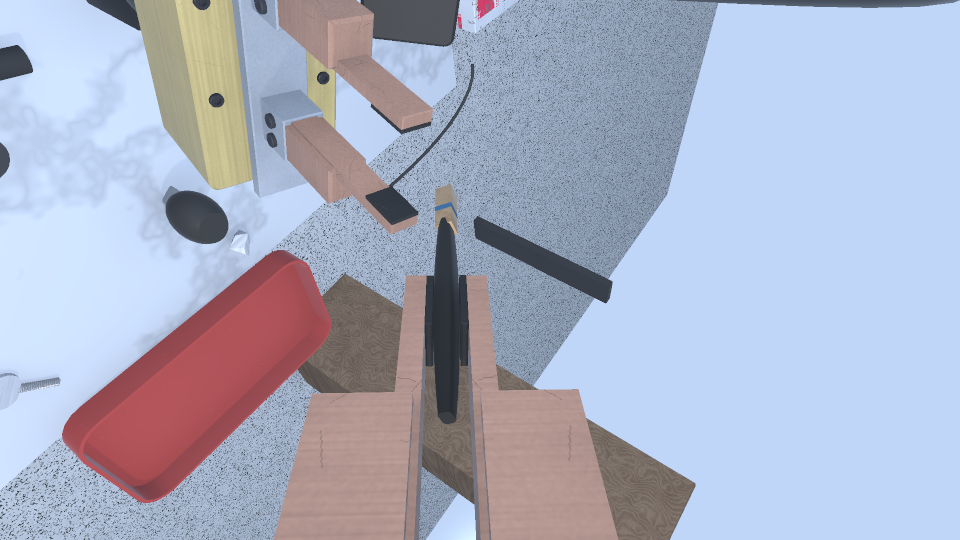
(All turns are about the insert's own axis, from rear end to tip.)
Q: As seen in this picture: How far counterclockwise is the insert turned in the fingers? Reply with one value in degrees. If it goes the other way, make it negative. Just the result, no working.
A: 22
